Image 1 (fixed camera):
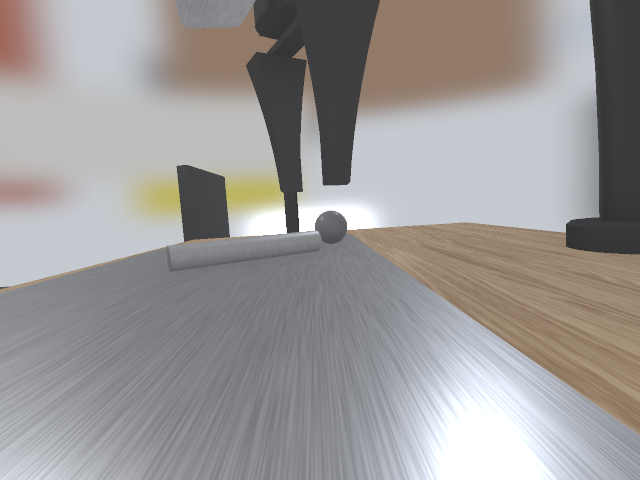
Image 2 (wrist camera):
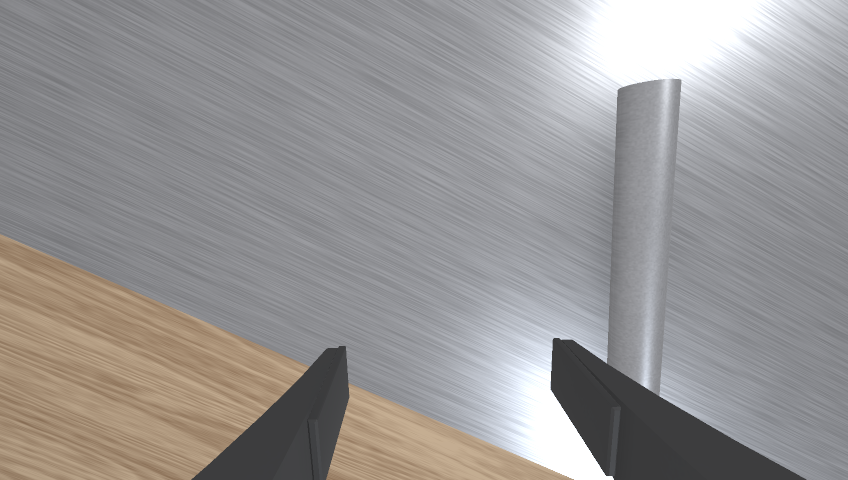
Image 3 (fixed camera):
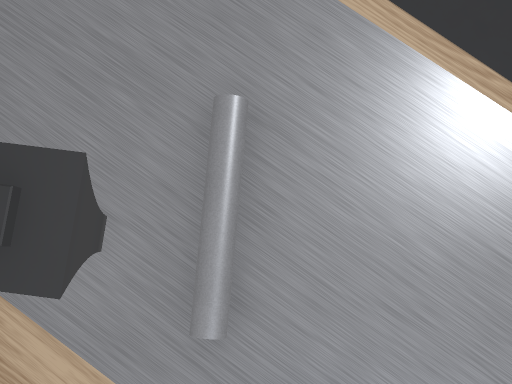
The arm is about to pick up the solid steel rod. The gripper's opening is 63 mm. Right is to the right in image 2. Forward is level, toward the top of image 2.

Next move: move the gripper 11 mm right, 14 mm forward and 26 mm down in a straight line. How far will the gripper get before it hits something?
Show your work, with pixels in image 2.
Path of the gripper's tip: [450, 367] to [472, 296]
Height above the table: 58 mm to 32 mm
Nothing is in the way.
Answer: All the way
